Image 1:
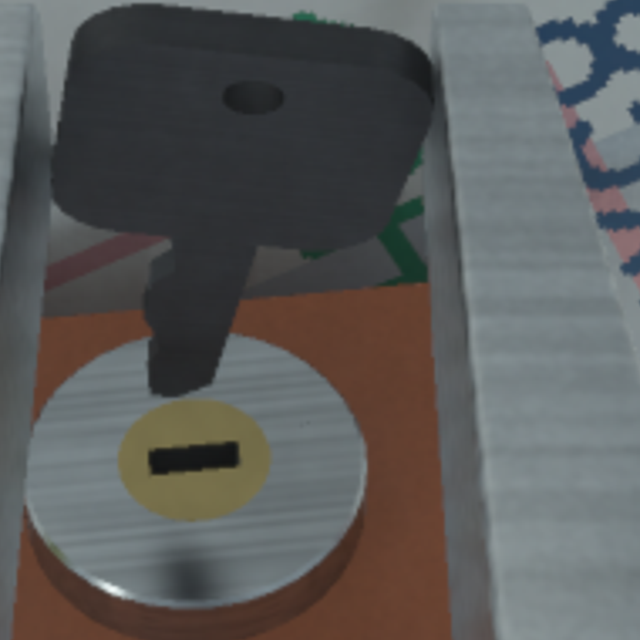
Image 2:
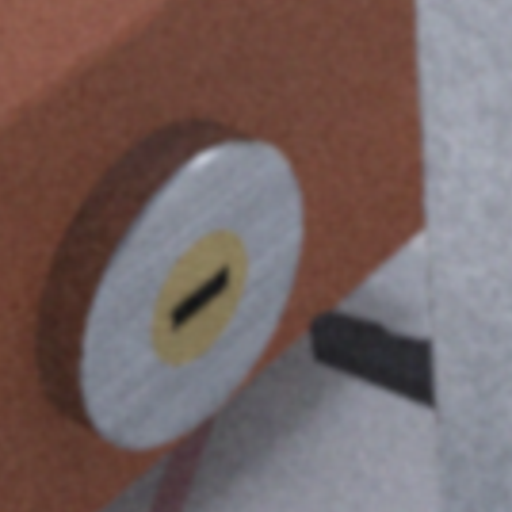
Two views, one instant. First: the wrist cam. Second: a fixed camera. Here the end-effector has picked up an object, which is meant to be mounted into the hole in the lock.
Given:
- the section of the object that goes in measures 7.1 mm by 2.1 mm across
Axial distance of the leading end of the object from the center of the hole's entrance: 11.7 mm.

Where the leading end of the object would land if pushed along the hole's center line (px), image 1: (168, 473)

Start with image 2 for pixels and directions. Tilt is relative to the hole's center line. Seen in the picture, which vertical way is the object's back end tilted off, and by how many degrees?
Up, 4°

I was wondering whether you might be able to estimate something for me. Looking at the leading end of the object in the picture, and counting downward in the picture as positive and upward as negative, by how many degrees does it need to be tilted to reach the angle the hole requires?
-4°
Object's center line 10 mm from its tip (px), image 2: (398, 355)
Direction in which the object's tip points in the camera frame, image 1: [-0.17, 0.54, 0.83]

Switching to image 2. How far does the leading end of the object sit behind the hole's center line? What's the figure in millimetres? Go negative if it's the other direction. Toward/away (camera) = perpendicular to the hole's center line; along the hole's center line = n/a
0

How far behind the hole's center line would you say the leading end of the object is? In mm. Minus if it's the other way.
0
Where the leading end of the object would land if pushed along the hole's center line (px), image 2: (216, 272)
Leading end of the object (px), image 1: (163, 385)
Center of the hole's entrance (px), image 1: (194, 458)
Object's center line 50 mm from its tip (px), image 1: (264, 40)
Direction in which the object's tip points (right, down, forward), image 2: [-0.70, -0.22, 0.67]
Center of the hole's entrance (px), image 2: (200, 297)

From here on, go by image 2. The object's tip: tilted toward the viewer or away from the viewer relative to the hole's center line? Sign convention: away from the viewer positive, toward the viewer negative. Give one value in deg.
17

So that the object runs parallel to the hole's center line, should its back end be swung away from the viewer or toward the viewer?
Away
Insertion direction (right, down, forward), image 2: [-0.82, -0.37, 0.44]
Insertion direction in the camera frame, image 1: [0.00, 0.73, 0.68]
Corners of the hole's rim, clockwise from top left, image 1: (147, 449), (237, 441), (241, 467), (150, 476)
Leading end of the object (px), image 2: (320, 324)

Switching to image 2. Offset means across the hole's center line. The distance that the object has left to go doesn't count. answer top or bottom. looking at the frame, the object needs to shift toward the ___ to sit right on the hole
bottom

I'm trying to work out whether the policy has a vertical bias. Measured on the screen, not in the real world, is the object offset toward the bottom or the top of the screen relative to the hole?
Top

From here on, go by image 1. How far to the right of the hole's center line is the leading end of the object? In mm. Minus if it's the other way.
-2

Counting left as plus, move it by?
-2 mm
